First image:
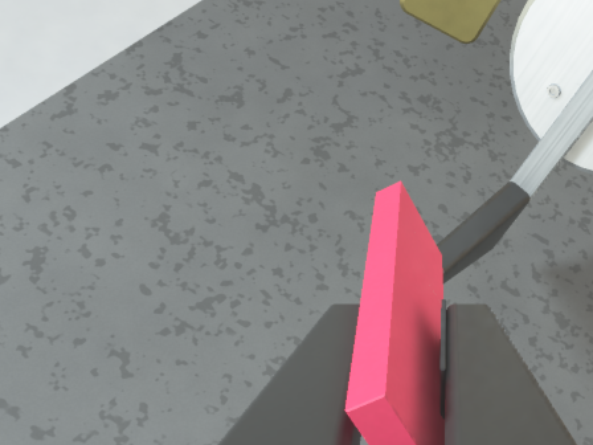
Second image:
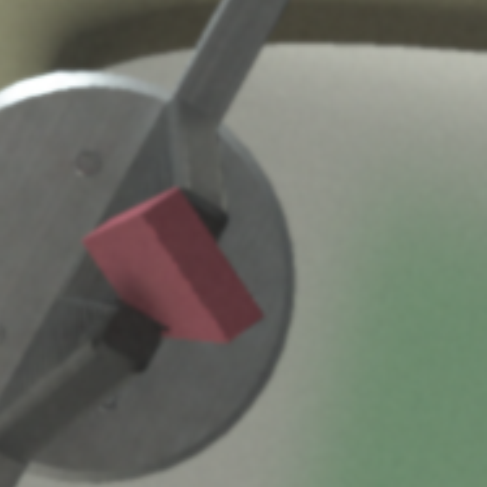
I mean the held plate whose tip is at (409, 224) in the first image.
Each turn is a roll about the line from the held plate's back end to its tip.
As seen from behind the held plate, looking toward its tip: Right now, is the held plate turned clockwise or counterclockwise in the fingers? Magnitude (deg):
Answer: Counterclockwise, 26 deg

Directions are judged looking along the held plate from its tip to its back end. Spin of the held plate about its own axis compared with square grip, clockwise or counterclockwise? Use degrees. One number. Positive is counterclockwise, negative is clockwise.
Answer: -26

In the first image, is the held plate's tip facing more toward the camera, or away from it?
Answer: Away

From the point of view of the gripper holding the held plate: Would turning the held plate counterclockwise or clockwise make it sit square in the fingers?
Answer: Clockwise
